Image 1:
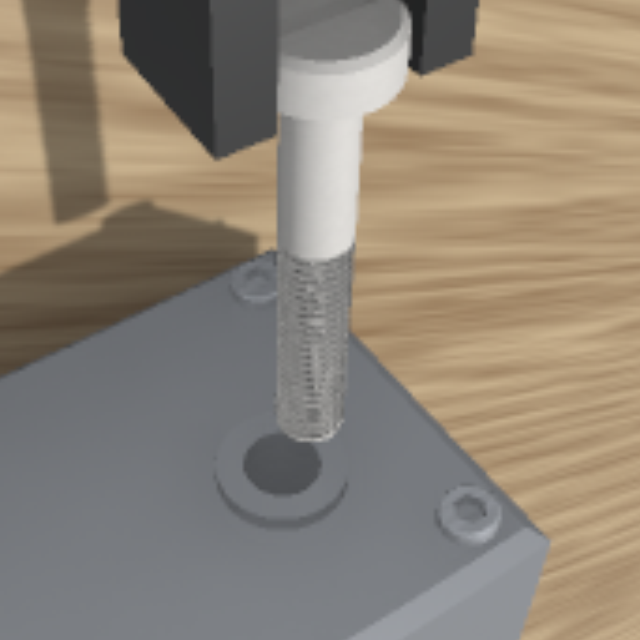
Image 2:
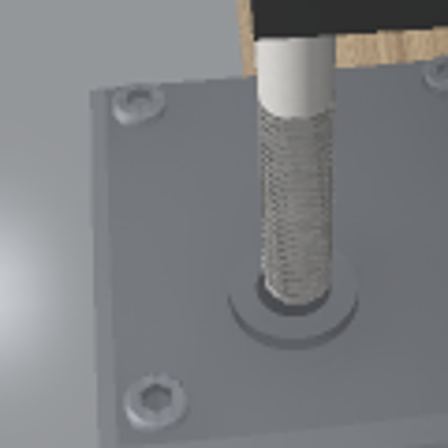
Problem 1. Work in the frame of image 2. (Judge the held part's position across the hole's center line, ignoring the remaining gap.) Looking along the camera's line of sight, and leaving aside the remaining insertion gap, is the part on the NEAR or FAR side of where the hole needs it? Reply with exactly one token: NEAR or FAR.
NEAR
